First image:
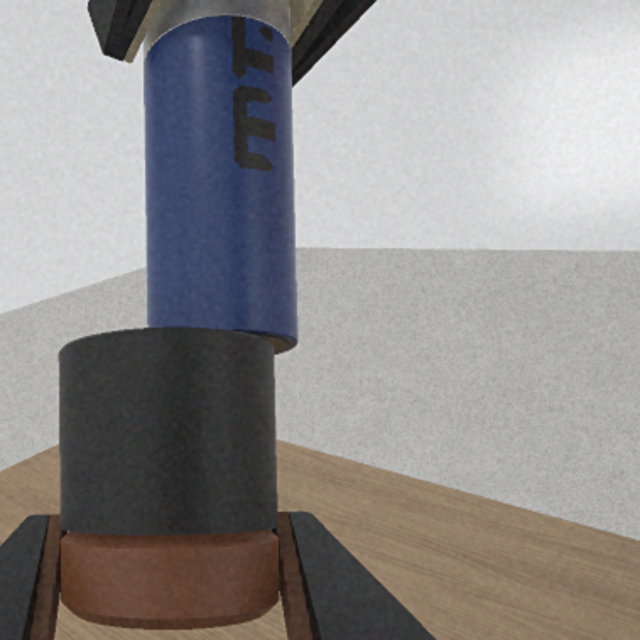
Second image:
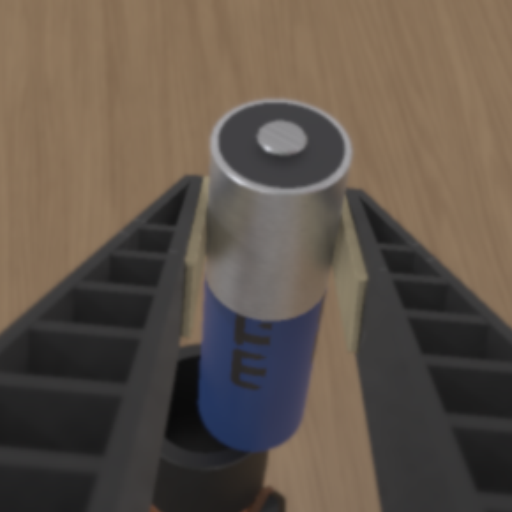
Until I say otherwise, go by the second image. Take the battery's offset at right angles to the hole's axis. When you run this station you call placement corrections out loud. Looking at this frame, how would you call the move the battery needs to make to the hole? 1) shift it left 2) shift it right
1

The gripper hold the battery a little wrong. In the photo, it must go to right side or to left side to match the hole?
Left side
